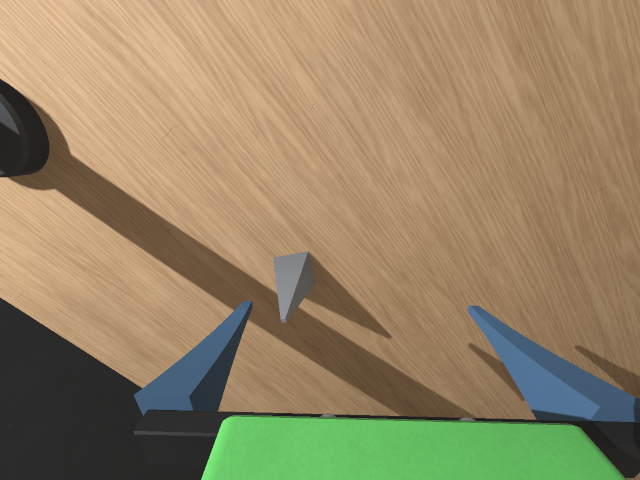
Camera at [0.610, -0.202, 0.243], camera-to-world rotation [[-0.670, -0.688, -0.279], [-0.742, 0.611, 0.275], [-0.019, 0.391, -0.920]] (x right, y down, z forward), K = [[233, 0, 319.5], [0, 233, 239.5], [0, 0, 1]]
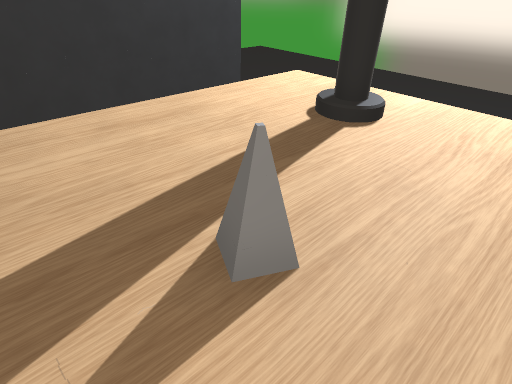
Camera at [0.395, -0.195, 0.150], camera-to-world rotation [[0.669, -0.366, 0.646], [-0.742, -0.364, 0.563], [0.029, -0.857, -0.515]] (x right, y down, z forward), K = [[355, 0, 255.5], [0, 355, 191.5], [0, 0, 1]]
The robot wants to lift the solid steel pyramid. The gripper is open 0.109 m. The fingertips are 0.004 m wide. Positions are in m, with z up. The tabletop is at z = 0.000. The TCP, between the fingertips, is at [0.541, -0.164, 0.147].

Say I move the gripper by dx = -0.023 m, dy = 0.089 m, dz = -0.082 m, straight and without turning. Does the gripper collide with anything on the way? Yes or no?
No
